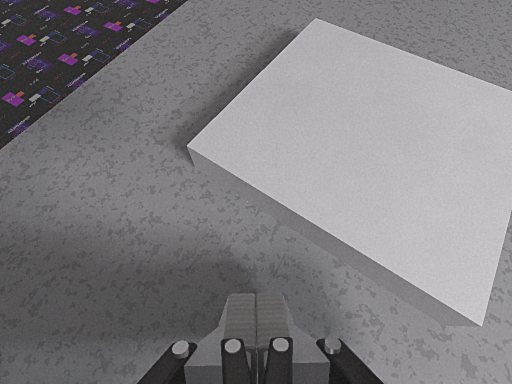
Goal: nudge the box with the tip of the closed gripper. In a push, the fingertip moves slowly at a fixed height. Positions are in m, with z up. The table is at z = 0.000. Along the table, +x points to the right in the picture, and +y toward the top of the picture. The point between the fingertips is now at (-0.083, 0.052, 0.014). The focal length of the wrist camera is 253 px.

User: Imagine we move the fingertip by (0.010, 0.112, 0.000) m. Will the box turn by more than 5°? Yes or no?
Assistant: Yes
